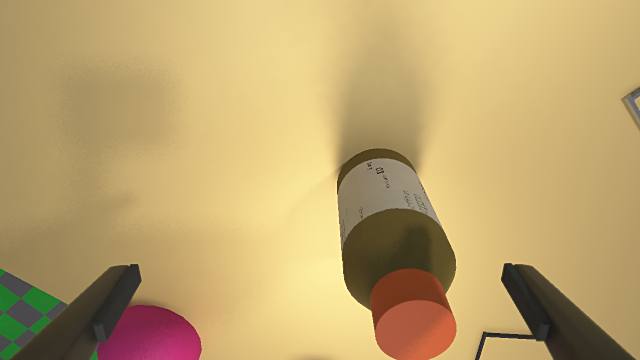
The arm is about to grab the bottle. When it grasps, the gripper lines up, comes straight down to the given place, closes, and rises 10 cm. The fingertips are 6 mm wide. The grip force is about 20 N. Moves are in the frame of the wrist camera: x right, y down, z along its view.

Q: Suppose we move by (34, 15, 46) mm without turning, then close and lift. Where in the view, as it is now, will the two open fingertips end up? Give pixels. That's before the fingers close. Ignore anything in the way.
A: (275, 287) and (540, 286)

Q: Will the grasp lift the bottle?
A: Yes.

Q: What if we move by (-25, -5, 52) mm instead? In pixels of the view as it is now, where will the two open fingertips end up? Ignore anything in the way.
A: (131, 233) and (387, 232)

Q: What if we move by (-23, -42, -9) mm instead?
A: (40, 122) and (427, 121)

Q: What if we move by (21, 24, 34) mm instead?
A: (237, 318) and (523, 317)

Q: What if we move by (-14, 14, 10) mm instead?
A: (108, 311) and (443, 310)

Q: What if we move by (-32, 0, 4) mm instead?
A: (37, 269) and (387, 268)

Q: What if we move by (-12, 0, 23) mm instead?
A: (132, 257) and (438, 257)
